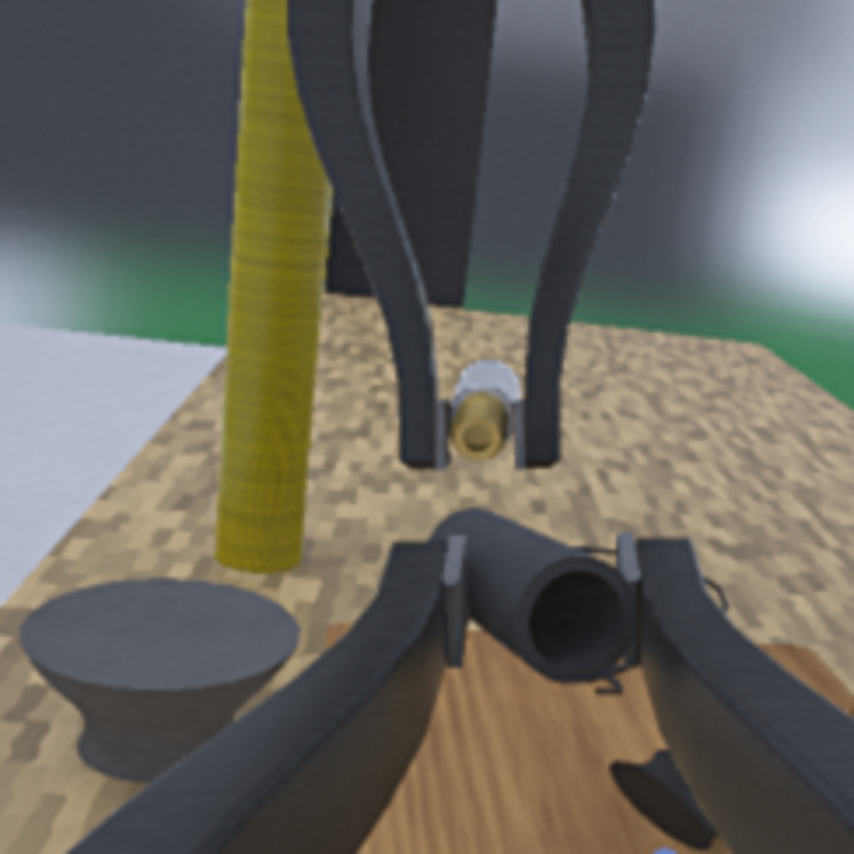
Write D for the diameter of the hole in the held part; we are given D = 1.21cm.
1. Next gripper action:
Tilt the held part's tail end 19° to the left and 8° toward the bottom of the picture, pivoting on its leading end. Move the held part 0.0024 m to the left and 0.0054 m toward the top of the picture. Then slide it straight on.

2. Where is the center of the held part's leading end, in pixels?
[472, 557]

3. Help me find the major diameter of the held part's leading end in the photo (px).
101

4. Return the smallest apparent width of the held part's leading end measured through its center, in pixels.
95

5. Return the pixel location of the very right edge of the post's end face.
[500, 438]

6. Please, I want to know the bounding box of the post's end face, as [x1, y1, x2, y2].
[455, 416, 499, 460]

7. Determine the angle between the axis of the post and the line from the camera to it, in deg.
13

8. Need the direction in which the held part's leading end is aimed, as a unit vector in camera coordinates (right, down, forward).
[-0.34, -0.09, 0.93]

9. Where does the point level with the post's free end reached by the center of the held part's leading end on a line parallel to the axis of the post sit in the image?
[489, 464]

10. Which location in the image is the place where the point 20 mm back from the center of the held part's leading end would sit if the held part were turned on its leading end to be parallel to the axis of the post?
[463, 603]
